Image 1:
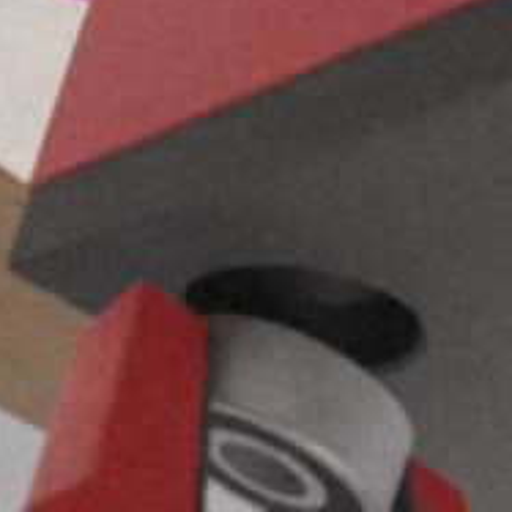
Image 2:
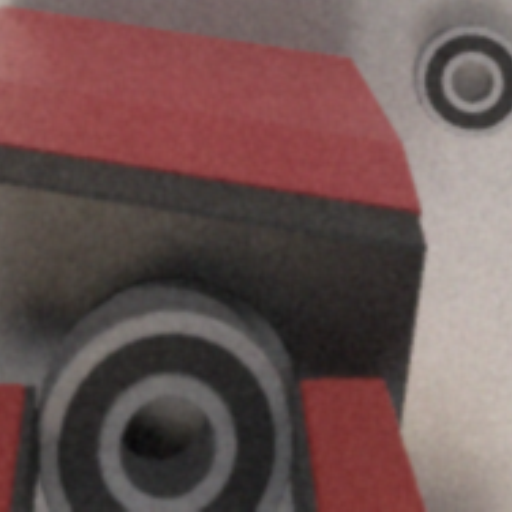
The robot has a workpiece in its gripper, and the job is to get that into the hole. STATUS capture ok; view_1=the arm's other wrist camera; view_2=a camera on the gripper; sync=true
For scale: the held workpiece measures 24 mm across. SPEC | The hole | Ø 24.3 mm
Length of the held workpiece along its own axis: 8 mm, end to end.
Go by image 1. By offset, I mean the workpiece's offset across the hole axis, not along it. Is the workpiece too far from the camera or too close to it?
Too far from the camera, by 2 mm.

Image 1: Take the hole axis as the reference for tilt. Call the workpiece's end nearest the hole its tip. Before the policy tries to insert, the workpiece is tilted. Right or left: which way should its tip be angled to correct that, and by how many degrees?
Left, 16 degrees

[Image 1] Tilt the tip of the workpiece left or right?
Left

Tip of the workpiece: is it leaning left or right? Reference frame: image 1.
Right.
